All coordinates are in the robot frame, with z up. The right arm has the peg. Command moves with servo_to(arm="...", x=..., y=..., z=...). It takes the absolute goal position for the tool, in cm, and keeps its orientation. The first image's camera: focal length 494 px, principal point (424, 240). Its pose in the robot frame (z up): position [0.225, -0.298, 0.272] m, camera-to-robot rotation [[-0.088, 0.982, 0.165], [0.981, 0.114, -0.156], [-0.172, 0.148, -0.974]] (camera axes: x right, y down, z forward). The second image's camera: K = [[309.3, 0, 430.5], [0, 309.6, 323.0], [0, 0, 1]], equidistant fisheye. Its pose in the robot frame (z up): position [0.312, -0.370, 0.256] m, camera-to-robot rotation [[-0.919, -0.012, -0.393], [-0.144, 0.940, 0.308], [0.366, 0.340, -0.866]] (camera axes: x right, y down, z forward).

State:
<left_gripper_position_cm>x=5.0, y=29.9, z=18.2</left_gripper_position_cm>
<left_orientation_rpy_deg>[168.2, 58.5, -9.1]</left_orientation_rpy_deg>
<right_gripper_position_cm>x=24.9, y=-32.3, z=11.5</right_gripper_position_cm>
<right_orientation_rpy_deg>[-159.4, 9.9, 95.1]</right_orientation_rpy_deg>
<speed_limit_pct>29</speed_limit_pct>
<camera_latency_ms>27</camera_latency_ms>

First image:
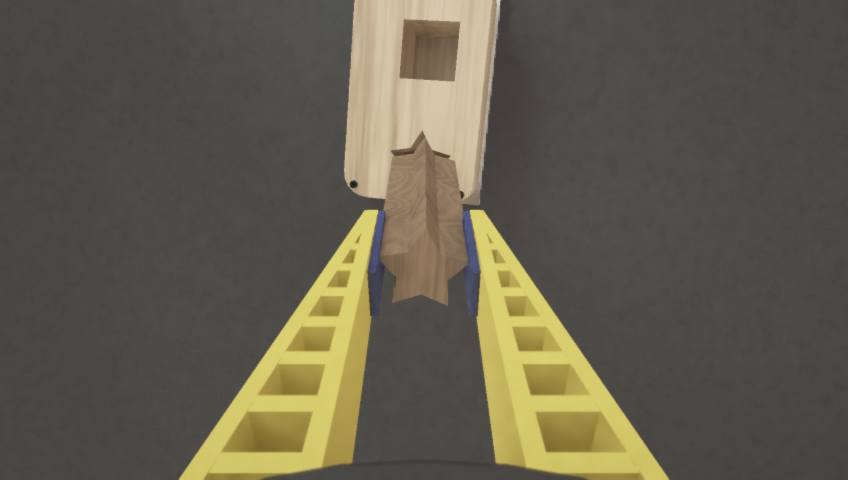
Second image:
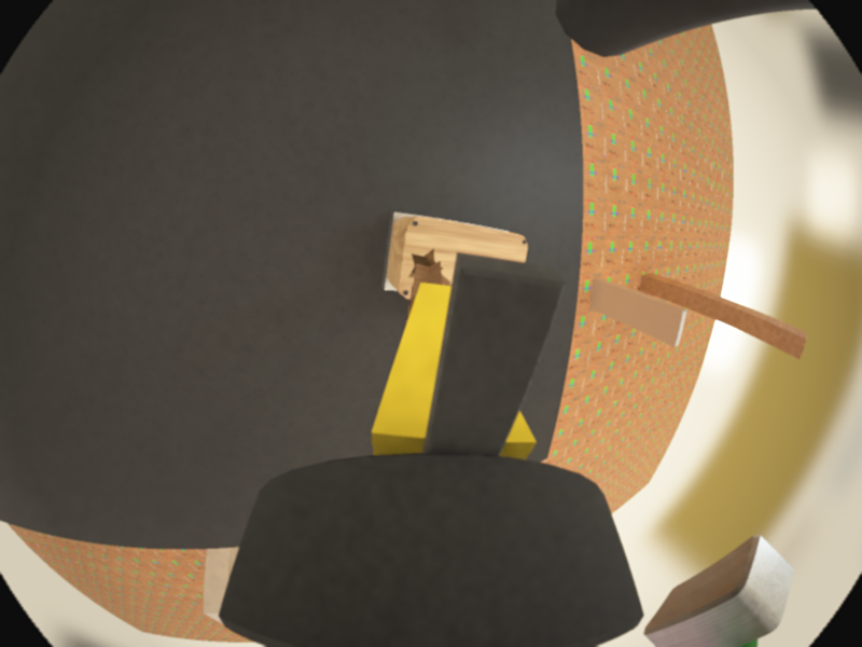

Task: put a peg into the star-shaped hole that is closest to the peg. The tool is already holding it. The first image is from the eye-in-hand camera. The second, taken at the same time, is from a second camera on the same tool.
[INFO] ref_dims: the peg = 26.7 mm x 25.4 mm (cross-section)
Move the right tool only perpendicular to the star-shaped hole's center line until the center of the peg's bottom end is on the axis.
servo_to(arm="right", x=24.7, y=-32.8, z=11.5)
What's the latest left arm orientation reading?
[168.2, 58.5, -9.1]
